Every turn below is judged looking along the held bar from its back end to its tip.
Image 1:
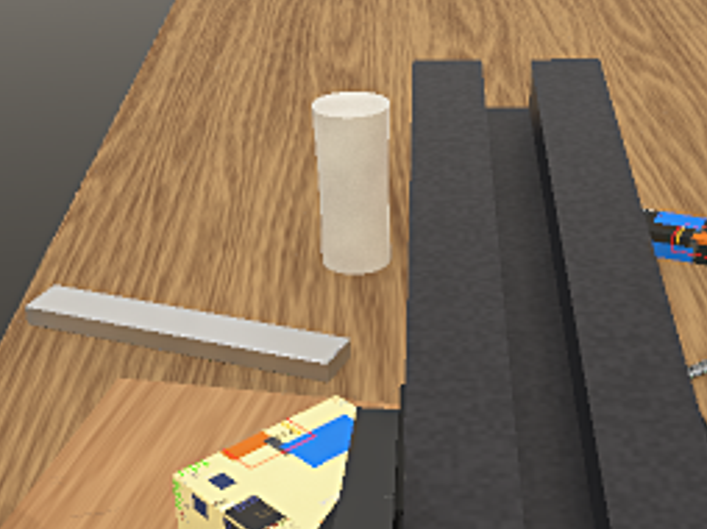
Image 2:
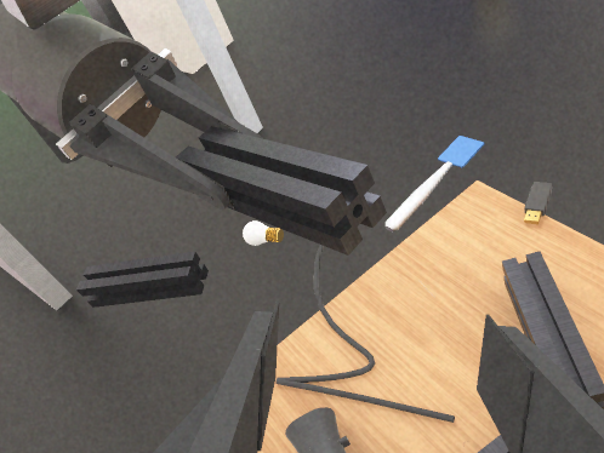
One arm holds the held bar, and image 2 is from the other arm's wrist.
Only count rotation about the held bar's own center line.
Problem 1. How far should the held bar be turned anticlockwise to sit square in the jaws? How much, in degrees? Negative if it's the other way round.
-4
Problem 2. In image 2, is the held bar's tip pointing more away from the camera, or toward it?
Toward
